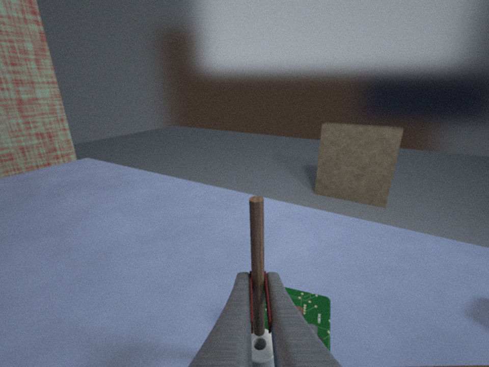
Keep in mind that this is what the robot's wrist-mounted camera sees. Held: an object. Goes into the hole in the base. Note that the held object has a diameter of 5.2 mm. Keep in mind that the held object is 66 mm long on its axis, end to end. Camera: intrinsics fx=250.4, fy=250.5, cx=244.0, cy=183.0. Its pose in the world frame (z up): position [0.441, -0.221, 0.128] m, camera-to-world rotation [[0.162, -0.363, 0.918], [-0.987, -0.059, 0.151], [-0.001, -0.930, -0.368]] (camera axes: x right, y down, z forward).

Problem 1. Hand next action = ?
Shift the object 0.0014 m closer to the camera. Then push it straight in.

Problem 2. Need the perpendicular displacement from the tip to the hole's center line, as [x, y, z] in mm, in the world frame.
[-1.4, -0.3, 0.0]

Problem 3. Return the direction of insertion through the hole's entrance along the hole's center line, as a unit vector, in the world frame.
[0.00, 0.00, -1.00]

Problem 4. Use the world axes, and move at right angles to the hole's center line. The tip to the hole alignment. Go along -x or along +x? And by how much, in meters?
0.0014 m -x

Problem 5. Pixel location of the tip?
(259, 330)

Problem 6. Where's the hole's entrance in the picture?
(259, 343)

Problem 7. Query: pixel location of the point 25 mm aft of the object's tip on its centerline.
(258, 288)

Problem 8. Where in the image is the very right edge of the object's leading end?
(264, 331)

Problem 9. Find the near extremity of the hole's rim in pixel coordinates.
(259, 349)

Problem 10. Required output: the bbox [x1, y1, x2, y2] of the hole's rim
[252, 337, 265, 349]

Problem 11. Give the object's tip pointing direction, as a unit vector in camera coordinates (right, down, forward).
[0.04, 0.93, 0.38]

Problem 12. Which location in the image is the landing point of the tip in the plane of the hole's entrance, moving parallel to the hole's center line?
(258, 340)

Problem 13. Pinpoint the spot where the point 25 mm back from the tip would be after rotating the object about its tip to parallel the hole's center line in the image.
(260, 287)
